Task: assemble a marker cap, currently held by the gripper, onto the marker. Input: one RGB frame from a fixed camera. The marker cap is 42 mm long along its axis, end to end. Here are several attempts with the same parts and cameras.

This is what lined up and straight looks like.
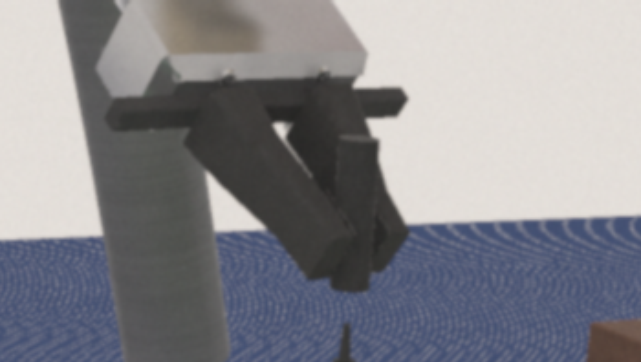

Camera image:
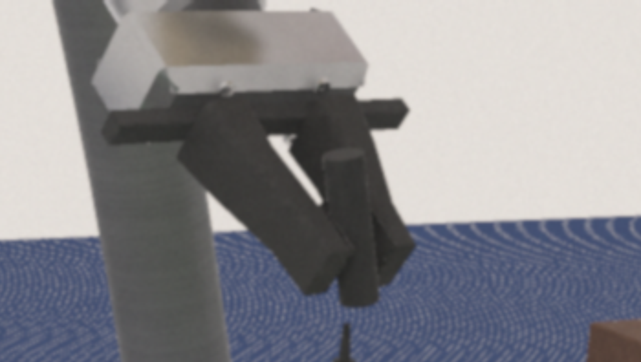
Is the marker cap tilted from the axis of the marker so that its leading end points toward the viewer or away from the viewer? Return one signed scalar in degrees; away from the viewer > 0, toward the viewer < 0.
8
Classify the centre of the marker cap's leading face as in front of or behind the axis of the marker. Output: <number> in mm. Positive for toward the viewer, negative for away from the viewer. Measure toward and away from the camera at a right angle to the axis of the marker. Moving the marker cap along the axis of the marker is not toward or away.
7.8
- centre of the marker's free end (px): (347, 323)

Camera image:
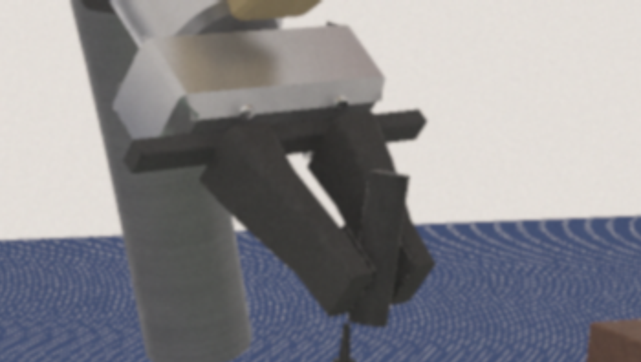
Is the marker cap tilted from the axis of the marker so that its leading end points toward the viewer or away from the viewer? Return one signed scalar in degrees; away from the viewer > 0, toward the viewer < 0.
-6
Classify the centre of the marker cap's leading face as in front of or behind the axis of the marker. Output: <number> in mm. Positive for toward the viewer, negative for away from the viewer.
5.4
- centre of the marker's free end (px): (347, 323)

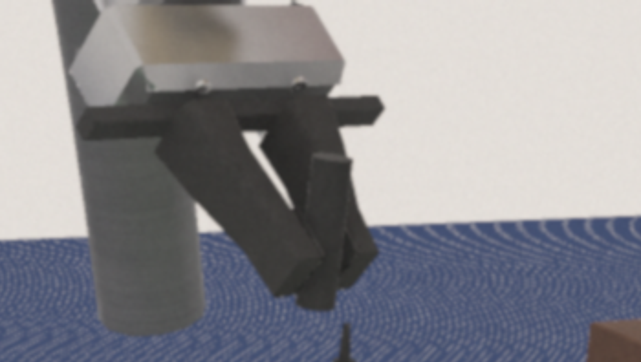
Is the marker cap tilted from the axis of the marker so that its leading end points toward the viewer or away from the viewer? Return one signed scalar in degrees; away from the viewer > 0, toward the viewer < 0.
1
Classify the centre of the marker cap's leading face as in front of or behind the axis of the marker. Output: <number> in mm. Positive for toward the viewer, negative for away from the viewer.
2.9
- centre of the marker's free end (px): (347, 323)
